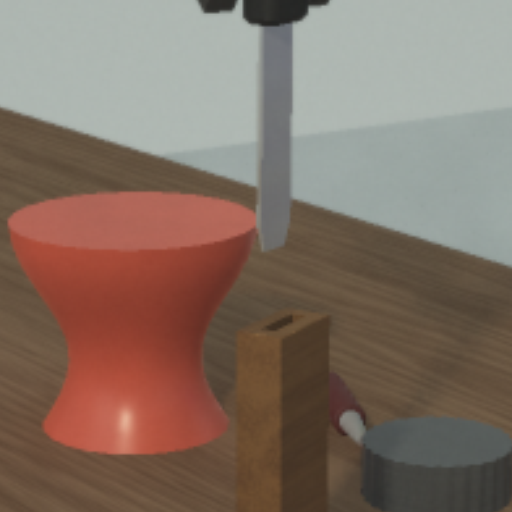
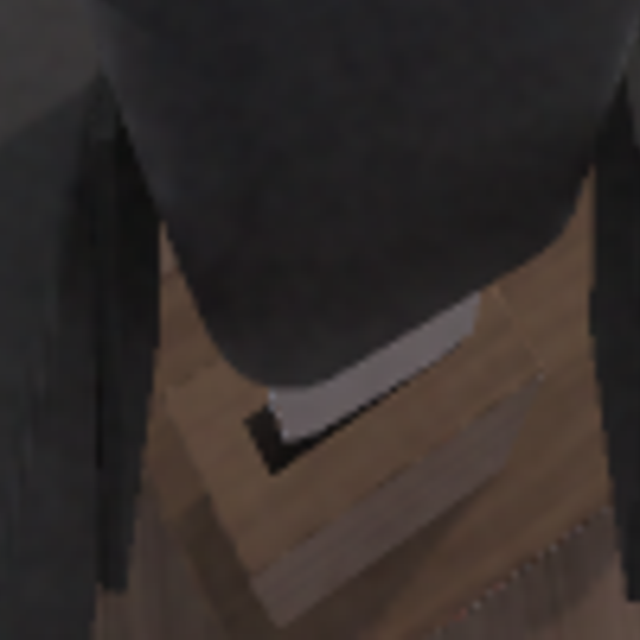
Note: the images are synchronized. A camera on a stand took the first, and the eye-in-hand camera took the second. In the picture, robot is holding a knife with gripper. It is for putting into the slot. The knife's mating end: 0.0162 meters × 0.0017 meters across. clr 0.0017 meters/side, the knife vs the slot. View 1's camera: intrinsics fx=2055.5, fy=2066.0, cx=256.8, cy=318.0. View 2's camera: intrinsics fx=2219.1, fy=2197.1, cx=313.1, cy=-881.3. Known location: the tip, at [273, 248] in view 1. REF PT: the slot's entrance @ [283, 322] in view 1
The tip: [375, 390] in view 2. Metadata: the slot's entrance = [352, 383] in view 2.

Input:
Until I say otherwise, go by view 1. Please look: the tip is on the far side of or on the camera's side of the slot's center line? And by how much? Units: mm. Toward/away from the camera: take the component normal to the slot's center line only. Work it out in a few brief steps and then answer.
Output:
Tip at [273, 248], slot at [283, 322]
Gap along the axis ≈ 23.1 mm
Pushed straight in, it lands at [272, 320]
Its miss has a component of 1.8 px away from the camera
Scale that way ≈ 0.9 px/mm
Offset = 1.8 / 0.9 = 2.0 mm
So: far side, 2.0 mm
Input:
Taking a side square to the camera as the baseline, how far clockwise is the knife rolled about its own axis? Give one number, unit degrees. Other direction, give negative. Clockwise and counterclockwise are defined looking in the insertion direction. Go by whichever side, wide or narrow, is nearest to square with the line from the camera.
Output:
34
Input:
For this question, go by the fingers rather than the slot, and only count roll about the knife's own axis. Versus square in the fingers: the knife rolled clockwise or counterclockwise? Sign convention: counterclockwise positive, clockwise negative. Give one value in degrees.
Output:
28
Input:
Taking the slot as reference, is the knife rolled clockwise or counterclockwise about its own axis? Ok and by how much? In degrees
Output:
clockwise, 4°
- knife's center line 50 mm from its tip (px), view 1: [275, 87]
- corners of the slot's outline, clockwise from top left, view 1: [260, 328], [292, 313], [306, 316], [274, 331]
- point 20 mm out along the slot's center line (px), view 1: [283, 259]
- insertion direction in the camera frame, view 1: [0.00, 0.96, 0.28]
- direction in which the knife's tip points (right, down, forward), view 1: [-0.01, 0.96, 0.28]
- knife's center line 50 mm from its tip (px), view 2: [375, 270]
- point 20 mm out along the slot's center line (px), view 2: [351, 348]
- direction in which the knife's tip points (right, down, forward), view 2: [0.02, 0.61, 0.79]
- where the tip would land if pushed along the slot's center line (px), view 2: [374, 426]
